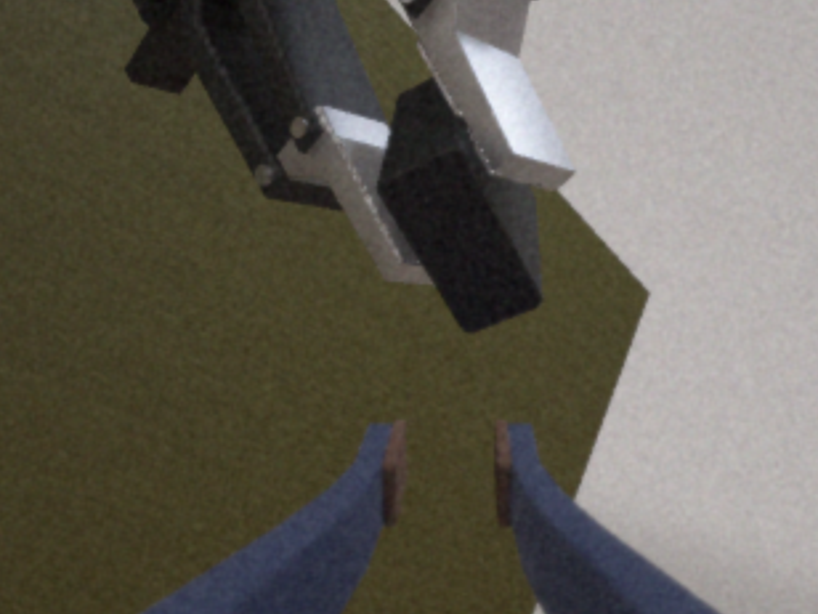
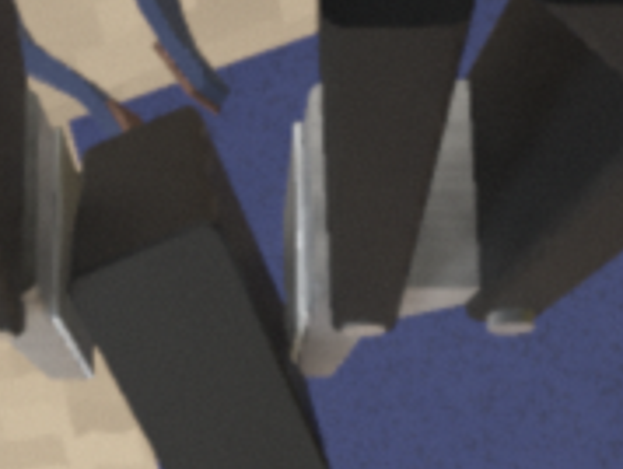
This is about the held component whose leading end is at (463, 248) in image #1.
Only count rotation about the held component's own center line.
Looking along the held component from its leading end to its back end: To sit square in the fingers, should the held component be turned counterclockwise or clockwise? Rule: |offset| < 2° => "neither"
Counterclockwise

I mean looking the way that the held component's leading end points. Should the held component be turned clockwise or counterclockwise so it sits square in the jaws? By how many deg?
22° clockwise

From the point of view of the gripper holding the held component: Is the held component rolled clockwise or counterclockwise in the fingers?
Counterclockwise

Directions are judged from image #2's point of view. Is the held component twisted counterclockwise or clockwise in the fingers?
Counterclockwise

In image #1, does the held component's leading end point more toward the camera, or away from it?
Toward
